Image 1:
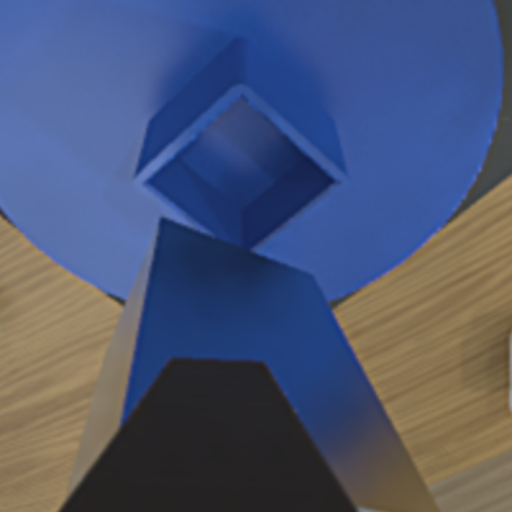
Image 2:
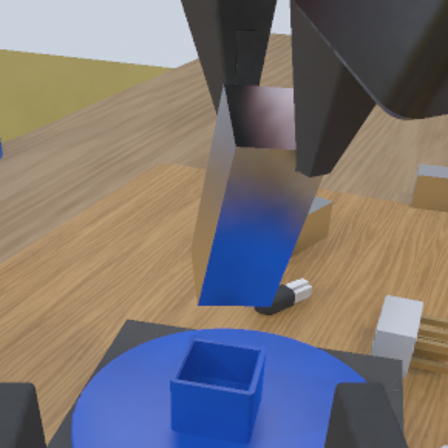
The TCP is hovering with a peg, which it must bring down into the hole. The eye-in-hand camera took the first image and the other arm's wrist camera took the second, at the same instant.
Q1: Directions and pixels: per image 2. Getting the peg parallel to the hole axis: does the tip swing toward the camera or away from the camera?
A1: Toward
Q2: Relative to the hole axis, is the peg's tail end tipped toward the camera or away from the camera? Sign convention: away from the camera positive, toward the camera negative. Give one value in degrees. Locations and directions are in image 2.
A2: -20
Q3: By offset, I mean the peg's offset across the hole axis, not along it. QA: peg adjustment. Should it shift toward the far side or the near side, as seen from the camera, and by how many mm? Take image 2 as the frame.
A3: Near side, 6.5 mm
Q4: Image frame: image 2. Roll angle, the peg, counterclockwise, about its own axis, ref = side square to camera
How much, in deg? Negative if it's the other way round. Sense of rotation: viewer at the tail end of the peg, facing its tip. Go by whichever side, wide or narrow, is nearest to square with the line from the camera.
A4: 20
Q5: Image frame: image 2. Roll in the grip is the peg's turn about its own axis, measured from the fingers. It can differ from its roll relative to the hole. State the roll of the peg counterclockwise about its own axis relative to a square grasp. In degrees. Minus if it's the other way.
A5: -21
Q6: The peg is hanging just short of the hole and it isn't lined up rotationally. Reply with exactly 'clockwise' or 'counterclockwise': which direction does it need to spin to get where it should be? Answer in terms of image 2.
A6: clockwise
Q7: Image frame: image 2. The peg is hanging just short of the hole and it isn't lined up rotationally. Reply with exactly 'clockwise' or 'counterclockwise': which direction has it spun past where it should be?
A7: counterclockwise
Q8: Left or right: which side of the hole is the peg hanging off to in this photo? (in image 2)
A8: right
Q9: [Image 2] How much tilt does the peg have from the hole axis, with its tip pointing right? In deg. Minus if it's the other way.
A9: -9
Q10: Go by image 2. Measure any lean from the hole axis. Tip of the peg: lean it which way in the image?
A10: Right
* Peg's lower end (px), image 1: x=207, y=317
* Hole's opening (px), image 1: x=241, y=184
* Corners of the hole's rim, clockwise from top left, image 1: x=146, y=184, x=240, y=98, x=336, y=183, x=241, y=259
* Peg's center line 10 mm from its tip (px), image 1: x=208, y=341
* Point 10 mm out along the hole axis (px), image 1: x=240, y=212
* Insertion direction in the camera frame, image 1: [-0.01, -0.44, 0.90]
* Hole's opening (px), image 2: x=219, y=363
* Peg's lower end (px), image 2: x=229, y=277
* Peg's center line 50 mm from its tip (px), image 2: x=261, y=168
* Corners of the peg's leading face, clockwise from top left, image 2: x=190, y=248, x=259, y=250, x=270, y=306, x=197, y=305
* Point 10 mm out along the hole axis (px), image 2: x=220, y=342
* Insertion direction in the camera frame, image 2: [0.00, 0.80, 0.61]
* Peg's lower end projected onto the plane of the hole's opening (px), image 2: x=225, y=353
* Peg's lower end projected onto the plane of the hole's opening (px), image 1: x=214, y=201
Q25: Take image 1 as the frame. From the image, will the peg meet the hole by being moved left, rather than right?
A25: No
